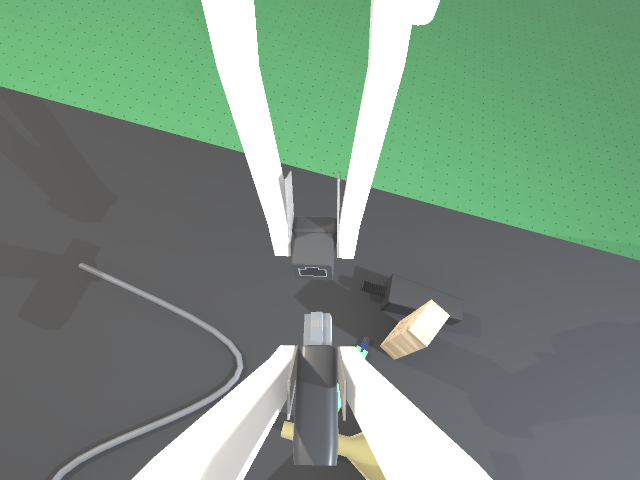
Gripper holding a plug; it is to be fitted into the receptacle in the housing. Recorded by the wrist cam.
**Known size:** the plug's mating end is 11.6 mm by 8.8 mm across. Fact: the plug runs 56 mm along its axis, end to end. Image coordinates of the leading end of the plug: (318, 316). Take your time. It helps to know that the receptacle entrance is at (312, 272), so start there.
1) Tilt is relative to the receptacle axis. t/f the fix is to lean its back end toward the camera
false
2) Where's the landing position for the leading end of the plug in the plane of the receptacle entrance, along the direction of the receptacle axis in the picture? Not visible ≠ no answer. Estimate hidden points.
(320, 281)
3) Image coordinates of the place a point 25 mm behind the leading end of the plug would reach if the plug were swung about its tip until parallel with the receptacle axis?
(314, 374)
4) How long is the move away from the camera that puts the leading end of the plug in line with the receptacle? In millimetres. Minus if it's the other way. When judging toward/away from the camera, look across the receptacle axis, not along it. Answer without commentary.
-10
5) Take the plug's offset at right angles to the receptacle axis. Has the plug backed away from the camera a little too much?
Yes
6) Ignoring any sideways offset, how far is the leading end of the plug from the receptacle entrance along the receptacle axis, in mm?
17 mm
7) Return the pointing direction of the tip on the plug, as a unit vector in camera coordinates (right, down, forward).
[0.01, -0.83, 0.56]
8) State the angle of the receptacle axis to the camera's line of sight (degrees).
67
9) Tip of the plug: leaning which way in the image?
Left
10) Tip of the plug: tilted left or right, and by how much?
Left by 3°
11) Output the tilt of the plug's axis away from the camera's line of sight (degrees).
69
